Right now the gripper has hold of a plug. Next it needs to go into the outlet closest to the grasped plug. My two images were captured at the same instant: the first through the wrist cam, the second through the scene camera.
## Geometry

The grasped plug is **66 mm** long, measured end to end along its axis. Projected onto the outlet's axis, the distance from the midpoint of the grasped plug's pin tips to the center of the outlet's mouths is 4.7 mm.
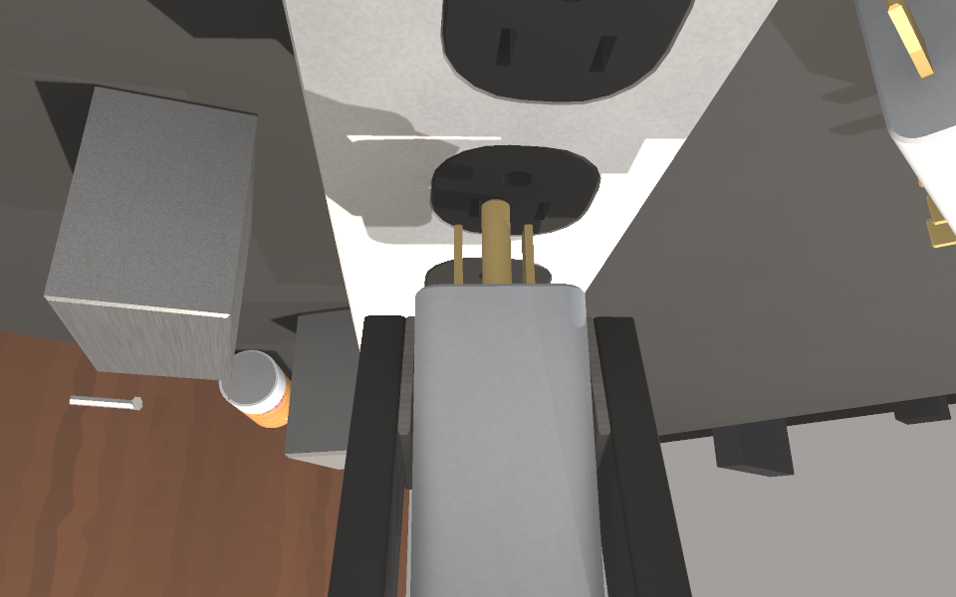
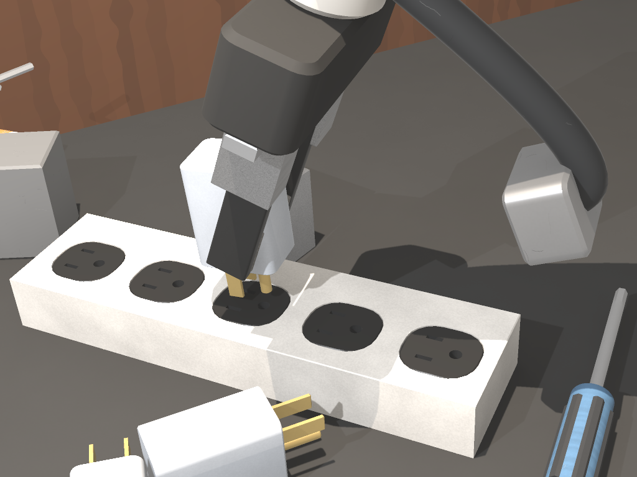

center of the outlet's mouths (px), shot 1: [512, 196]
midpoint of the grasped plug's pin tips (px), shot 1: [493, 218]
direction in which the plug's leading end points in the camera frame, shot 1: [-0.01, -0.95, 0.31]
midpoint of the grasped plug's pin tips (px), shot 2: [254, 289]
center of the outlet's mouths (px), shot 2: [251, 302]
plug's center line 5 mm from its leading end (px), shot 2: [252, 279]
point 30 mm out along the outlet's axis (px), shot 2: [244, 244]
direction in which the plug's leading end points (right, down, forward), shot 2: [0.11, 0.82, 0.55]
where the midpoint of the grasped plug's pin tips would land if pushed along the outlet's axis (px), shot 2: [255, 297]
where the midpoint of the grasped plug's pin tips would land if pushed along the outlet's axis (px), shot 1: [493, 195]

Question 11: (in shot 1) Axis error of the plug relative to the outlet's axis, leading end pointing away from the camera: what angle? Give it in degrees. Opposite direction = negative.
-3

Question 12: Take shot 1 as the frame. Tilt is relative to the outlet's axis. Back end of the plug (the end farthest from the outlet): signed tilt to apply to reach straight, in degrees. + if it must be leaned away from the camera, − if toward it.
-3°

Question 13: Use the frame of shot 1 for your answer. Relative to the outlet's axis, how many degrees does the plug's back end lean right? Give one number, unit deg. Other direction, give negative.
1

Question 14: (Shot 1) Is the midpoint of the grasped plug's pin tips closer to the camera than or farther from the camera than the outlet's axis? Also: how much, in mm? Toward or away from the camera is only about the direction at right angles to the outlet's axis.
0.5 mm closer

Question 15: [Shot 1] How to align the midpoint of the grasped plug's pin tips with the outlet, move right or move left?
right

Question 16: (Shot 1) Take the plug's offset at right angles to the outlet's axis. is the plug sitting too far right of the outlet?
no

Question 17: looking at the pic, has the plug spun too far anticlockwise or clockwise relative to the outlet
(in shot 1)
anticlockwise

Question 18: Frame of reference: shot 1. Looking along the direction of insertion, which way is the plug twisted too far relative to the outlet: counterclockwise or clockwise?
counterclockwise

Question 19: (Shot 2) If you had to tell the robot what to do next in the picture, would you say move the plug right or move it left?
I'd say move it left.

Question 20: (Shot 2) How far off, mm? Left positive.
-1.9 mm
